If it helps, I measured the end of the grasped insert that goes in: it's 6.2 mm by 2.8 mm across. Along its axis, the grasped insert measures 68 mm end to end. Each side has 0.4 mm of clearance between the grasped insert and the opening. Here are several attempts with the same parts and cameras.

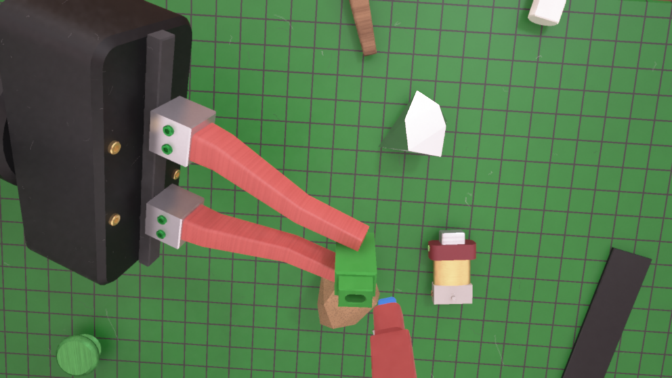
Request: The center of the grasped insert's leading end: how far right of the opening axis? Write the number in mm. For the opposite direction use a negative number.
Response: +11

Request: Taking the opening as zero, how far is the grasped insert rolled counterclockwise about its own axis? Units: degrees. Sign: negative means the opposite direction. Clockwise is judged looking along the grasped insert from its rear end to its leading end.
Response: +17
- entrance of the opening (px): [355, 299]
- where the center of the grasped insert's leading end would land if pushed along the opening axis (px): [386, 299]
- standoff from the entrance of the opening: 1 mm

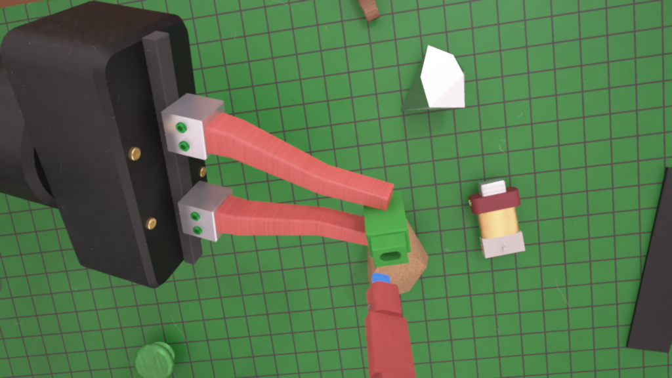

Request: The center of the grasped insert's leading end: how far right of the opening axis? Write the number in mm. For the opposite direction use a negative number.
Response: -4

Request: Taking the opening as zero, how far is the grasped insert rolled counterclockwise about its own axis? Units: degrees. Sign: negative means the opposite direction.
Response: -30

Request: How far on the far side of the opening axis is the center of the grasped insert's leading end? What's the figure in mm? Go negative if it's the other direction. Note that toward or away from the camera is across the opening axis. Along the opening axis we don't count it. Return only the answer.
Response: +1
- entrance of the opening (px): [390, 256]
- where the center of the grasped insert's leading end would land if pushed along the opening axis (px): [378, 259]
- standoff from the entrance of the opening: 8 mm

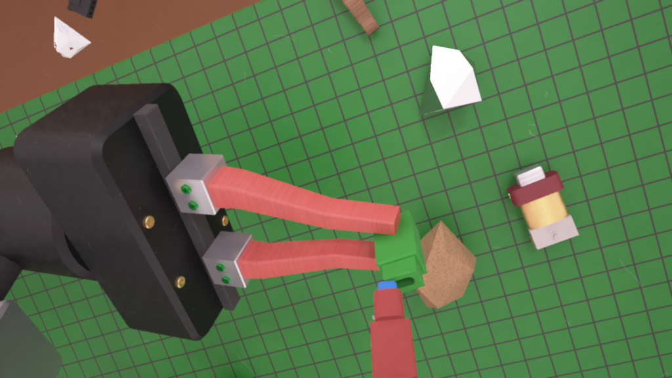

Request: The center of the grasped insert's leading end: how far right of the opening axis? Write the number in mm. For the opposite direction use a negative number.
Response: -6

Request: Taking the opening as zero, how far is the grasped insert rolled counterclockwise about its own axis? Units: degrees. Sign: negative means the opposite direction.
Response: -14

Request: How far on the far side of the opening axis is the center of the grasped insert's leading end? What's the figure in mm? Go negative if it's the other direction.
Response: -1
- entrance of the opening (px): [403, 283]
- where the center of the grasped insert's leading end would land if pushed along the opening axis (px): [386, 282]
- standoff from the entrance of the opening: 1 mm

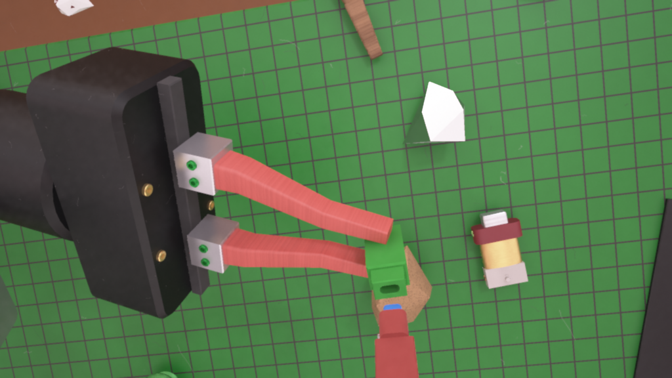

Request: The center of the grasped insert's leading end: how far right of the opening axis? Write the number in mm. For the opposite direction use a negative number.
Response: 0

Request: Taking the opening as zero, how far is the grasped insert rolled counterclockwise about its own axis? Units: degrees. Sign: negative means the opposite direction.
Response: -2

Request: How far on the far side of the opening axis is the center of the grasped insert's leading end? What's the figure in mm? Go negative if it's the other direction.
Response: +2
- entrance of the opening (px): [389, 289]
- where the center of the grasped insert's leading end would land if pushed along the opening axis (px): [390, 293]
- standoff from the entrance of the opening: 7 mm
